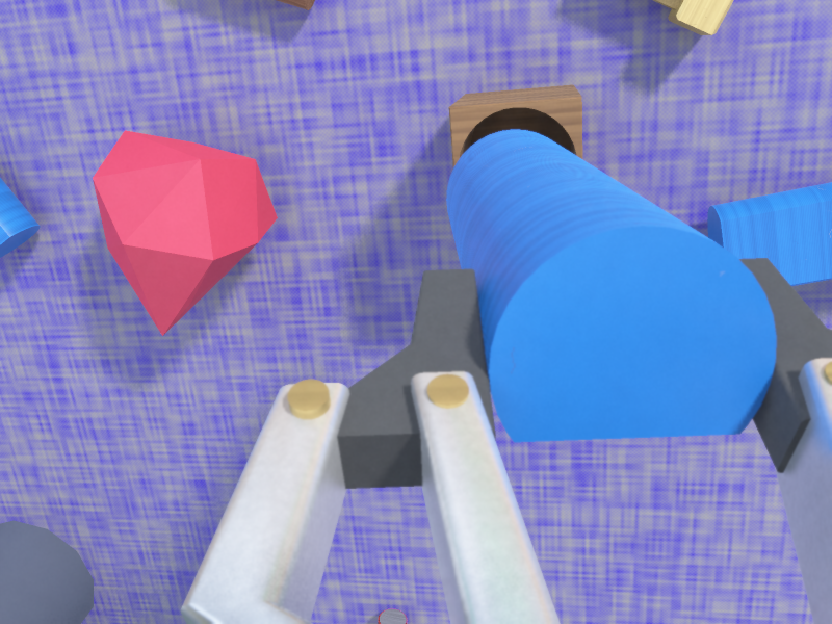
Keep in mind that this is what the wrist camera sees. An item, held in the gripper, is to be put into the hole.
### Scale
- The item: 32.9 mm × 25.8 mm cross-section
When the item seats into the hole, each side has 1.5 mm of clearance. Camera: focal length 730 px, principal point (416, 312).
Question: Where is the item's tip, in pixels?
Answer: (512, 197)
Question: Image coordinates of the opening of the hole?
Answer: (517, 168)
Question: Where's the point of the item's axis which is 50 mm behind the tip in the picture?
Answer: (548, 248)
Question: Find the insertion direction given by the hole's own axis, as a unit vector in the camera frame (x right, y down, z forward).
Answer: [0.15, -0.35, 0.92]
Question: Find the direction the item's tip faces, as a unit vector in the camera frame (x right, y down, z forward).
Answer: [-0.01, -0.34, 0.94]
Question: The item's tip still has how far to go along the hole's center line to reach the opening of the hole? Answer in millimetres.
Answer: Can't tell exactly when looking along the axis: probably 32 to 55 mm. A side view would settle it.
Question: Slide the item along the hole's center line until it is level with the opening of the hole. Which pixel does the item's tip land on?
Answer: (517, 168)
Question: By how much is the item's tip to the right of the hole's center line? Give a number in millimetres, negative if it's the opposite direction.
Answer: 0
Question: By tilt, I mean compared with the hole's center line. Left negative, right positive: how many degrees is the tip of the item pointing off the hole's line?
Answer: -9°
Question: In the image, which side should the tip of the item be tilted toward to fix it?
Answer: Right
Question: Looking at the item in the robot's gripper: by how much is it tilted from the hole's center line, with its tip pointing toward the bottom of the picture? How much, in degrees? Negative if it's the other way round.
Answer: 1
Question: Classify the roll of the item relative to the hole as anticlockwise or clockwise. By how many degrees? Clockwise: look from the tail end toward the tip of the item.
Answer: Clockwise, 3°
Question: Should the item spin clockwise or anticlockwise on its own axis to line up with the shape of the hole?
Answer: Anticlockwise
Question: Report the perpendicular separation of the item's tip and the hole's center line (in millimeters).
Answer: 0 mm
